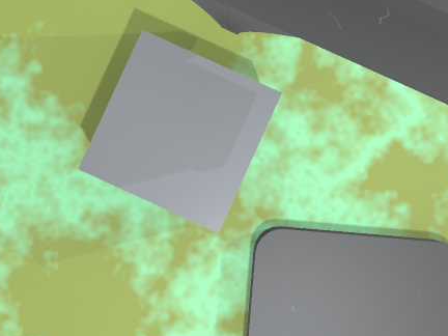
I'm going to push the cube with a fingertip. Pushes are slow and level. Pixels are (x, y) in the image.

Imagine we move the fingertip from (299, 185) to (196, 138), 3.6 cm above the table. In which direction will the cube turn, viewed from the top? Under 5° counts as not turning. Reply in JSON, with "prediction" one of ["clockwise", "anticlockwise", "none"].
{"prediction": "none"}
